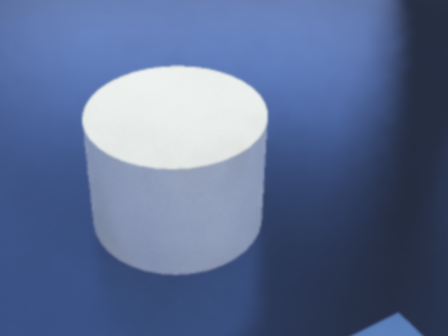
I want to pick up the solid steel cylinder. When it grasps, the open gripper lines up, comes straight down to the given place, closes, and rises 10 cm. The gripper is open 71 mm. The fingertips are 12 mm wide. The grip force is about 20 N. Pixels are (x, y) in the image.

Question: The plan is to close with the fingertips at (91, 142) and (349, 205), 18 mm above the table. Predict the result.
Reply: It's held firmly, and lifts cleanly.
